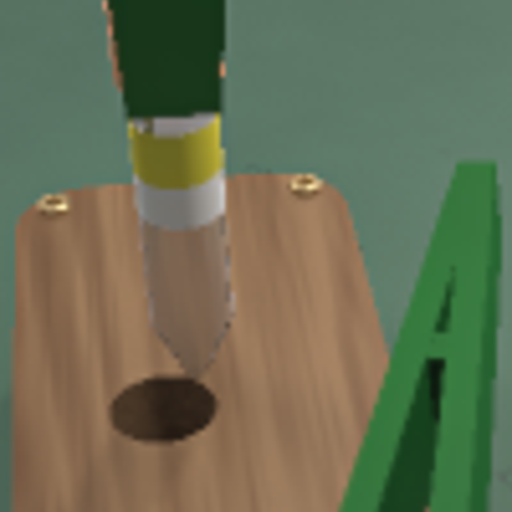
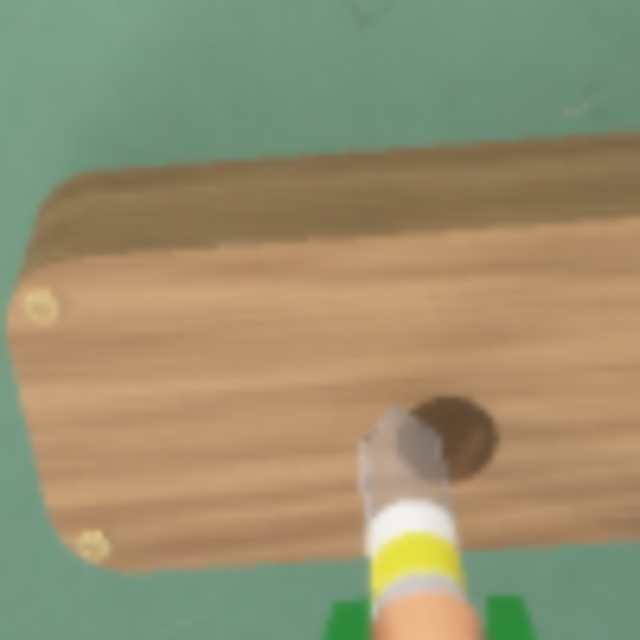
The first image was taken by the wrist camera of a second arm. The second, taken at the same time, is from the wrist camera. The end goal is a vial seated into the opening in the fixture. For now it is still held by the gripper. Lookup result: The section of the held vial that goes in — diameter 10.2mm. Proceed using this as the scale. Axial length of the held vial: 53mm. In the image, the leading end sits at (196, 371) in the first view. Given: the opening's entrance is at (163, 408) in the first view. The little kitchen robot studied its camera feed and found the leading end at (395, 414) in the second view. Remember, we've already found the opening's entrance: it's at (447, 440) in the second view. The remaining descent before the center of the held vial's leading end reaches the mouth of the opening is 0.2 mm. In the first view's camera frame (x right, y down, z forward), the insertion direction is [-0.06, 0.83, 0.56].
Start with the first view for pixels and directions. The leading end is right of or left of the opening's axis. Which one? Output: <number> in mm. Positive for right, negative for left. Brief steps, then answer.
Leading end at (196, 371), opening at (163, 408)
Gap along the axis ≈ 0.2 mm
Pushed straight in, it lands at (197, 373)
Its miss has a component of 36.2 px right
Scale that way ≈ 8.14 px/mm
Offset = 36.2 / 8.14 = 4.4 mm
=> 4.4
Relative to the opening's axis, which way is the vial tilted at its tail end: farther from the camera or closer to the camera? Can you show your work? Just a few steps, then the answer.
If it were straight, the vial would be seen about 52° from end-on
It's seen about 50° from end-on
Its tail end leans 52 - 50 = 2° closer to the camera, so its leading end points farther from the camera
=> closer
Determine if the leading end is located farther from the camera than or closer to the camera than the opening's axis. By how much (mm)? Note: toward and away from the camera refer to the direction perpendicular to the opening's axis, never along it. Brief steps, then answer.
The first view: leading end at (196, 371), opening at (163, 408)
The second view: leading end at (395, 414), opening at (447, 440)
Let g be the gap along the axis, d the offset away from the first view's camera, and s the offset to the right in the first view
s ≈ 4.4 mm
In the first view it looks 4.2 mm out along the axis: 0.78 g + 0.63 d - 0.01 s = 4.2
In the second view it looks -6.3 mm across the axis (right is positive): -1.0 d + 0.05 s = -6.3
Solving: g = 0.2 mm, d = 6.5 mm
=> farther, 6.5 mm
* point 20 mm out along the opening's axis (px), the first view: (151, 276)
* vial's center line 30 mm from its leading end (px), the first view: (178, 177)
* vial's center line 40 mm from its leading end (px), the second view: (422, 612)
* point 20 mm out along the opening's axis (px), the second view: (455, 531)
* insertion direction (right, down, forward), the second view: [-0.01, -0.66, 0.75]
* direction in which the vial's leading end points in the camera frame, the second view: [-0.06, -0.67, 0.74]
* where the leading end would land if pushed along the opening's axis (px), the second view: (395, 414)
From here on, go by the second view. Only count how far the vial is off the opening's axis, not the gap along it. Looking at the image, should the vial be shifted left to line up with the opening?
No
